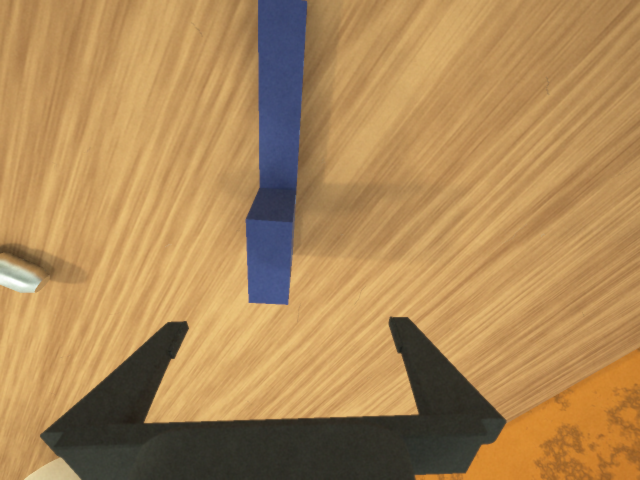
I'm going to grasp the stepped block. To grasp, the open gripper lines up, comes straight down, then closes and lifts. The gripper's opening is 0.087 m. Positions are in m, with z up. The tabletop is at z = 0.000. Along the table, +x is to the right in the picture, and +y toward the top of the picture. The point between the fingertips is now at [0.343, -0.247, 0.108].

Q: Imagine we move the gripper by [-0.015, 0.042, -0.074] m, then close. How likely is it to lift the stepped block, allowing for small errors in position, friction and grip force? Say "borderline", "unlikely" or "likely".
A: unlikely
